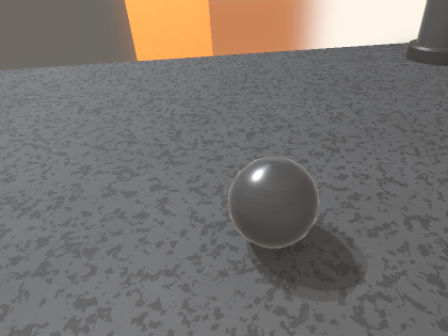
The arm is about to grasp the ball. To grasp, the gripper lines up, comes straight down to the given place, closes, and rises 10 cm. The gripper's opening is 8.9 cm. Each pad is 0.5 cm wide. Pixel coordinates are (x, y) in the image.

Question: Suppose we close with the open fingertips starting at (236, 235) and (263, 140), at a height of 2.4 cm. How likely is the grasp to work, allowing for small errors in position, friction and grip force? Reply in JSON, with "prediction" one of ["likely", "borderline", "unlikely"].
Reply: {"prediction": "borderline"}
